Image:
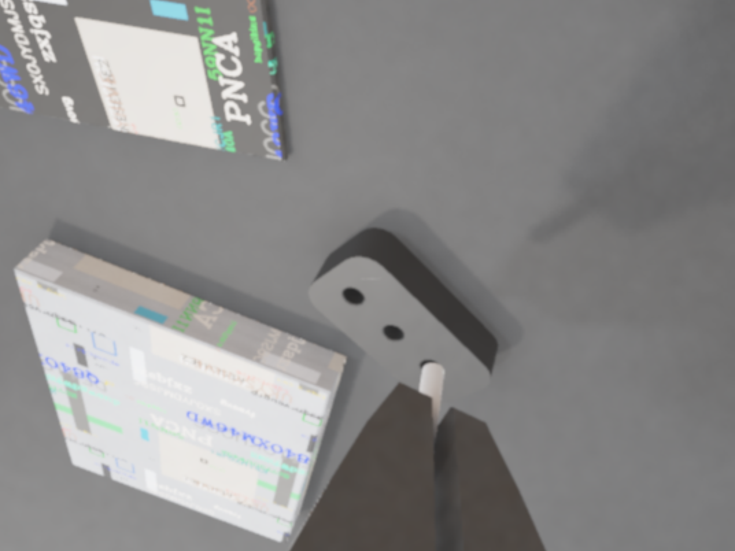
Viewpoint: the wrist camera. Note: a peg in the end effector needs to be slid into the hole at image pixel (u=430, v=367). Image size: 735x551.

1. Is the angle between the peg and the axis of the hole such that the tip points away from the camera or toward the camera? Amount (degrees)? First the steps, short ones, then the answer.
Tip at (433, 370)
10 mm back along its center line: (428, 404)
If it were straight, that would be at (421, 407)
The difference has a component of 4.7 px toward the camera
At about 3.12 px/mm, that's 4.7 / 3.12 = 1.5 mm
Its tail end leans asin(1.5 / 10) = 9° that way, so its tip points away from the camera
So: away, 9 degrees
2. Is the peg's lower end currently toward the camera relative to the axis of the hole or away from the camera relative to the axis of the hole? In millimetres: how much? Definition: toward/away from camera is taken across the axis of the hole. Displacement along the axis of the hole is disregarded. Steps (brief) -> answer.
Tip at (433, 370), hole at (430, 367)
Gap along the axis ≈ 18.0 mm
Pushed straight in, it lands at (452, 312)
Its miss has a component of 59.7 px toward the camera
Scale that way ≈ 2.9 px/mm
Offset = 59.7 / 2.9 = 20.6 mm
So: toward, 20.6 mm
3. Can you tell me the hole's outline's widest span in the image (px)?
21 px
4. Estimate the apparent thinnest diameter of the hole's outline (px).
14 px
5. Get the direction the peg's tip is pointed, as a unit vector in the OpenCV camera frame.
[0.11, -0.64, 0.76]
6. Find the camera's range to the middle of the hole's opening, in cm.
15.6 cm
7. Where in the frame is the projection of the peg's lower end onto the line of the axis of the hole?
(411, 424)
